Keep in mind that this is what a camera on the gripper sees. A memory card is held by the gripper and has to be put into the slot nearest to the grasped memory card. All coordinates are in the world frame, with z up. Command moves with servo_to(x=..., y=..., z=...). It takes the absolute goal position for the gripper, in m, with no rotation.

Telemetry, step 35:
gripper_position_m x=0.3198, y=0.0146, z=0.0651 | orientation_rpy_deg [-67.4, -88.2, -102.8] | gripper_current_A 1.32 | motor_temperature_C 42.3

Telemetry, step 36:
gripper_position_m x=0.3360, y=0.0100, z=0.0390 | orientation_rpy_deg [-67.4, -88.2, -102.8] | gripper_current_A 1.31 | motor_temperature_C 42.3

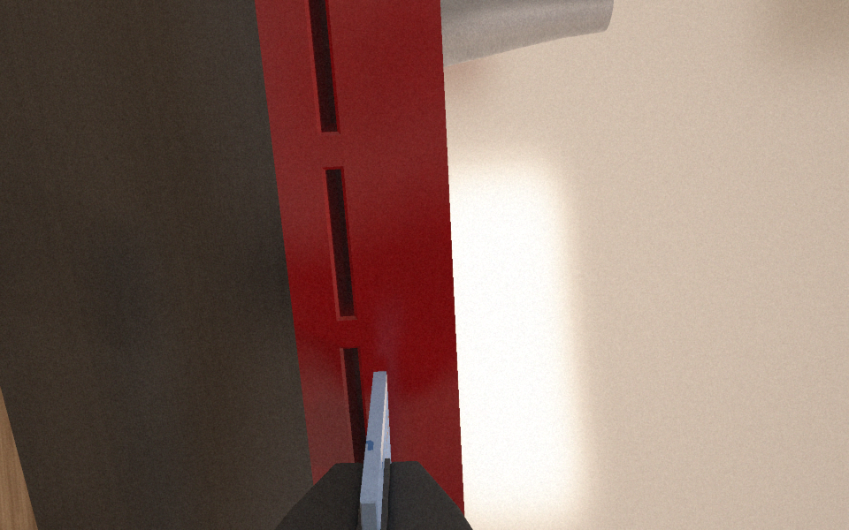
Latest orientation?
[-67.4, -88.2, -102.8]
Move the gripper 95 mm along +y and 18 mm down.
servo_to(x=0.3360, y=0.1050, z=0.0210)
